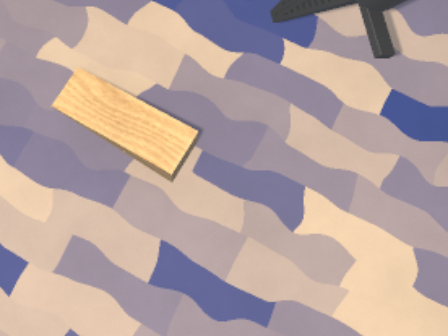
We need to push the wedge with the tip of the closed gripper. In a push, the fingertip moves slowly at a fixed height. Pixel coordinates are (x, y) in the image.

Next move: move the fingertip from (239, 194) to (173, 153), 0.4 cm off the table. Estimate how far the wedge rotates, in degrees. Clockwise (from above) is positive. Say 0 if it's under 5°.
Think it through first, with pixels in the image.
In the image, it goes mostly left.
The center of mass is at (140, 131).
The push's line passes through the center of mass.
Pushing left, through the center of mass, slides it with almost no turn.
Answer: 0
